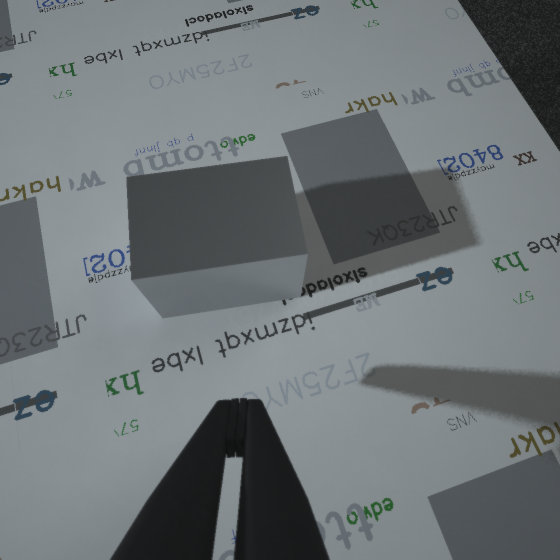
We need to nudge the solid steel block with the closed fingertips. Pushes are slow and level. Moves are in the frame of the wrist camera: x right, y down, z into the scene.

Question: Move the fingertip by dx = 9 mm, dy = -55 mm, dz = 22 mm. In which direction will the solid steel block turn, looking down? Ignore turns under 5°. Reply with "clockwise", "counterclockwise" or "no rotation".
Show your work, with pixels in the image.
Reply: The push goes from [239, 406] to [269, 231].
In the image, it goes mostly up.
The center of mass is at [221, 242]. Projected to the push's height, it's at [218, 233].
The push's line passes right of the center of mass.
Pushing up, right of the center of mass, turns it counterclockwise.
Answer: counterclockwise

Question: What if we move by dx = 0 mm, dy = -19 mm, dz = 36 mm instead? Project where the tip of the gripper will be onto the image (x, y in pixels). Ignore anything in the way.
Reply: [248, 329]
